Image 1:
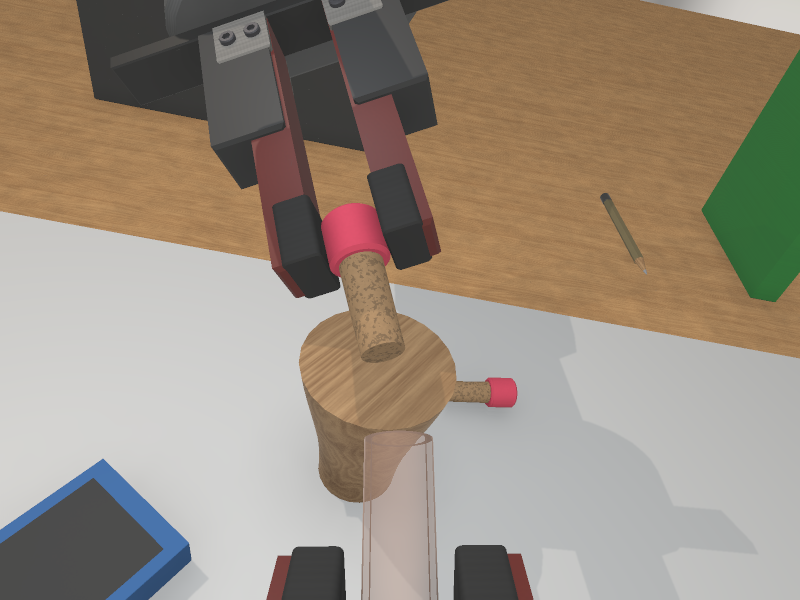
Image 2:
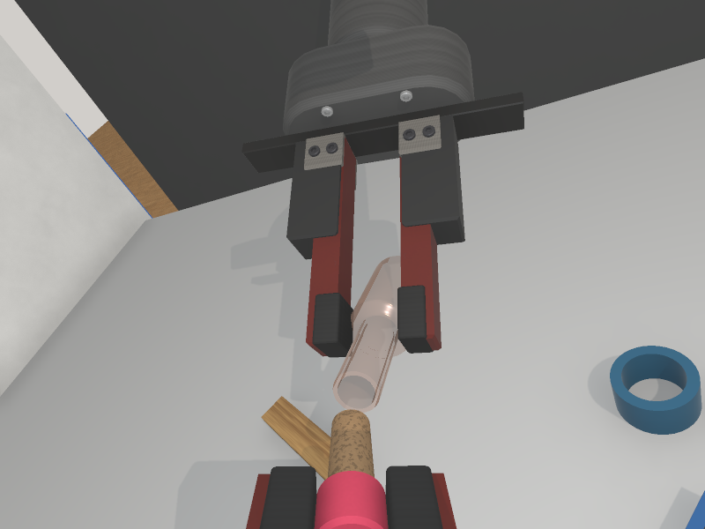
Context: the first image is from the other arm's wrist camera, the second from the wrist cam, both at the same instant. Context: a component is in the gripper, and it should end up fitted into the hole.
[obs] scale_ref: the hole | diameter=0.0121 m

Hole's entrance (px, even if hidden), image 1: [398, 439]
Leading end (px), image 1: [383, 352]
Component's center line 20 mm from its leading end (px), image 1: [365, 280]
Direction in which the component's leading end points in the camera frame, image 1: [0.24, 0.85, -0.47]
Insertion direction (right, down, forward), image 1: [0.01, 0.89, -0.45]
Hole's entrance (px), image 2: [356, 392]
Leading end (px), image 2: [350, 425]
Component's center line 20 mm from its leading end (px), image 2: [351, 479]
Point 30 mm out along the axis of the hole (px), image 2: [330, 458]
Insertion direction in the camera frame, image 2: [0.23, -0.35, 0.91]
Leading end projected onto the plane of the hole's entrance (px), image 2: [365, 385]
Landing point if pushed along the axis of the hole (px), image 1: [382, 436]

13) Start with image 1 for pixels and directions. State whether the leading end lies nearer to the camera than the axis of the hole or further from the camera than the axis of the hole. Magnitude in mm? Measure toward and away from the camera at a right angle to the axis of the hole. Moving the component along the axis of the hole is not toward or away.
2.2 mm nearer

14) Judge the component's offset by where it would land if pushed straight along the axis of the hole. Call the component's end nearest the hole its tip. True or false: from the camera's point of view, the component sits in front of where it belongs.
True

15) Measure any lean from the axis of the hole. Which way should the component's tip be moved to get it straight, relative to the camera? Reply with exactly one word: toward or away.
away

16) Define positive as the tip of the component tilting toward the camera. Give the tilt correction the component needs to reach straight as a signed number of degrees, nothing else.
-2

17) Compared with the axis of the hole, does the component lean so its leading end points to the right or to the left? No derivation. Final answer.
Right

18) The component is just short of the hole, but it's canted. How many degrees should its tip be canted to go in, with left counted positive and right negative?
+13°

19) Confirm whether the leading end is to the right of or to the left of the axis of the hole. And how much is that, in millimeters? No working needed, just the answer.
3.4 mm left

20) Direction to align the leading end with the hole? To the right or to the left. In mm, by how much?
3.4 mm right
